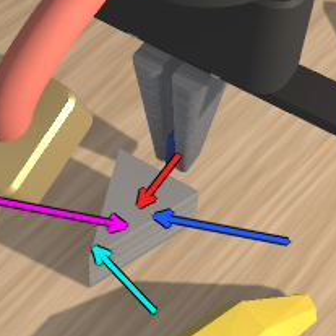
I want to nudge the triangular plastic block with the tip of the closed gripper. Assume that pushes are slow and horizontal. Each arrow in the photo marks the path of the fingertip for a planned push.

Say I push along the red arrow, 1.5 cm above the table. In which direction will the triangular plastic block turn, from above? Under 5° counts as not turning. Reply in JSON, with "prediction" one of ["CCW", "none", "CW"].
{"prediction": "none"}
